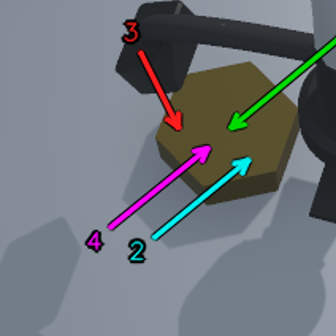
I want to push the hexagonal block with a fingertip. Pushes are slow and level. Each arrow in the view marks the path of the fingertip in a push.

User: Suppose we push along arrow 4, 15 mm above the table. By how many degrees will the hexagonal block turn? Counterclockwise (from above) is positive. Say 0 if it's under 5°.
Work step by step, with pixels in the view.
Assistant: The push goes from (110, 227) to (207, 148).
In the view, it goes mostly right.
The center of mass is at (228, 133).
The push's line passes through the center of mass.
Pushing right, through the center of mass, slides it with almost no turn.
Answer: 0
